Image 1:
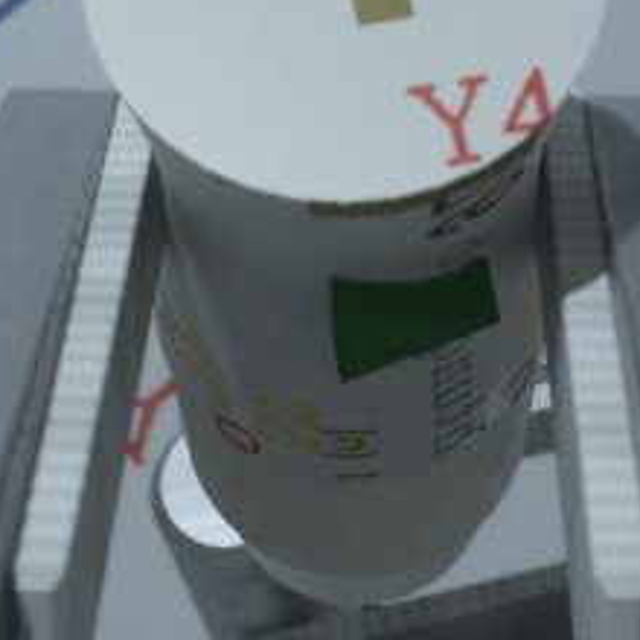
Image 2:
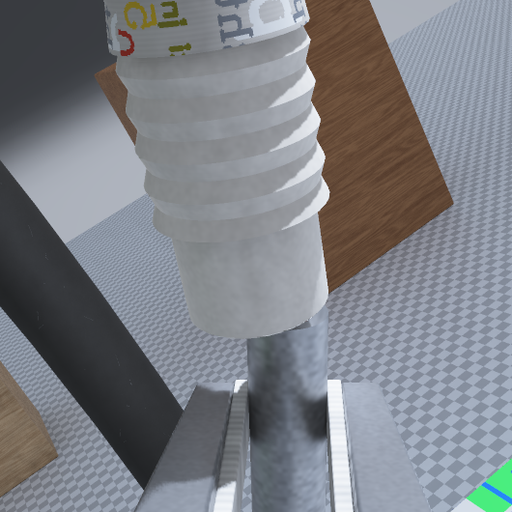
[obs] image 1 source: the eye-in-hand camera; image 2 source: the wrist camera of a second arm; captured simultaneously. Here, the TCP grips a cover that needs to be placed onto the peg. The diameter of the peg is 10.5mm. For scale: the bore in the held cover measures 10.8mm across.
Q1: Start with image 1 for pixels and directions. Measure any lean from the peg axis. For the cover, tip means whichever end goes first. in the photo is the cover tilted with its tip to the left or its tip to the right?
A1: left
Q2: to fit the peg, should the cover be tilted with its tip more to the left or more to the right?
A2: right
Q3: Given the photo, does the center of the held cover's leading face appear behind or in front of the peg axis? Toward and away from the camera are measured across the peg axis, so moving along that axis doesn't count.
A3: In front
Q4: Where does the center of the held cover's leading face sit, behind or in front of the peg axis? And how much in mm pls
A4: In front, 4.2 mm
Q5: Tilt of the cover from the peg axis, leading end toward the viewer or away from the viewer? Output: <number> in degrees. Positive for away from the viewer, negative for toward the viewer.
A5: 8
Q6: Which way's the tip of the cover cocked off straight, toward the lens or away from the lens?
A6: Away
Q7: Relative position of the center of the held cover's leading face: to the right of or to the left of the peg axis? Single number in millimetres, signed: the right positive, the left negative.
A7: 7.5
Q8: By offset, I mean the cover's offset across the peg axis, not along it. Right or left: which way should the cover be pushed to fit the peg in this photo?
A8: It should be pushed to the left.
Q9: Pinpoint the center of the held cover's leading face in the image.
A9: [357, 469]
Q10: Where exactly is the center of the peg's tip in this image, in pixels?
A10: [230, 478]
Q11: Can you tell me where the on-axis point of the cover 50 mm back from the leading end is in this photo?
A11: [348, 110]
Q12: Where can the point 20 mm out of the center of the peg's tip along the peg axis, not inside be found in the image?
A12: [173, 331]
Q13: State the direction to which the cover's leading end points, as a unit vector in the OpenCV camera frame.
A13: [0.00, 0.54, 0.84]
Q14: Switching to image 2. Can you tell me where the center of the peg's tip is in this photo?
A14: [287, 305]
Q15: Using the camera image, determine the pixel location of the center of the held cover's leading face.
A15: [259, 302]
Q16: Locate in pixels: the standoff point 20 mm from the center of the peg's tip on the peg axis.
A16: [285, 149]
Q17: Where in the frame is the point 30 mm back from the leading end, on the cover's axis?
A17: [210, 36]
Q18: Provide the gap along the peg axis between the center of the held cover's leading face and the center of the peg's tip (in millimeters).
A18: 4.1 mm
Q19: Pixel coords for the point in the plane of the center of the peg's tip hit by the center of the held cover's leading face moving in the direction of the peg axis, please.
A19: [259, 333]
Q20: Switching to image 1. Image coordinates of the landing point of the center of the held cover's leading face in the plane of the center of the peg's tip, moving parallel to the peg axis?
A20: [365, 496]
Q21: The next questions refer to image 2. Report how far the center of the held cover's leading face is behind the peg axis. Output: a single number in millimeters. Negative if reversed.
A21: -7.9
